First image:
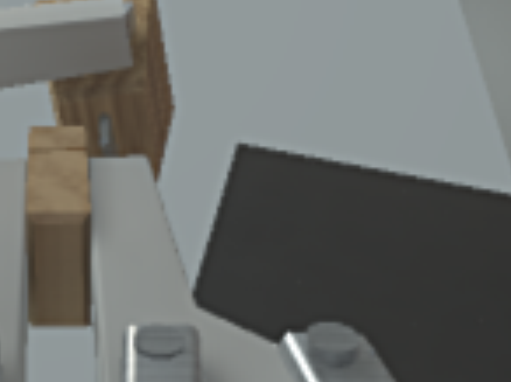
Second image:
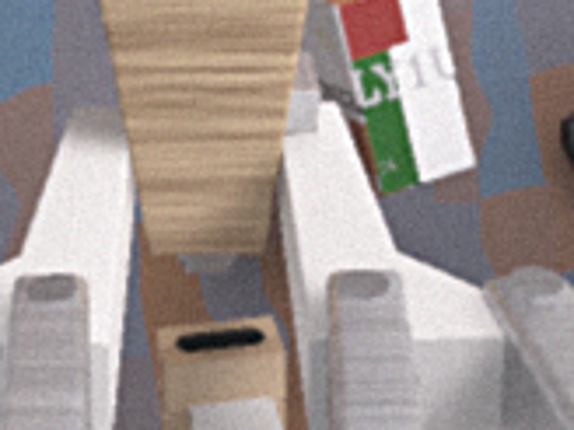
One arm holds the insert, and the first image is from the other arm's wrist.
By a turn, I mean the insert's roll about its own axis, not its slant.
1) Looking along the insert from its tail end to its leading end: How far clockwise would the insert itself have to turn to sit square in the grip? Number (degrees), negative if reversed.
0

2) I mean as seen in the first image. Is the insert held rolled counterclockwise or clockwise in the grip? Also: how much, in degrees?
0°
